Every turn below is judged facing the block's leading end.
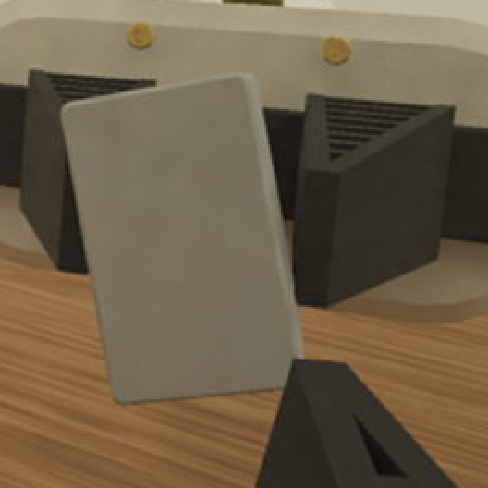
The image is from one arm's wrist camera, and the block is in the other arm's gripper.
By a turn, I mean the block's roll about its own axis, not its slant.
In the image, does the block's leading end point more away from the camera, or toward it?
toward
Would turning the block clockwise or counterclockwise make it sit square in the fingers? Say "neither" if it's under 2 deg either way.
clockwise
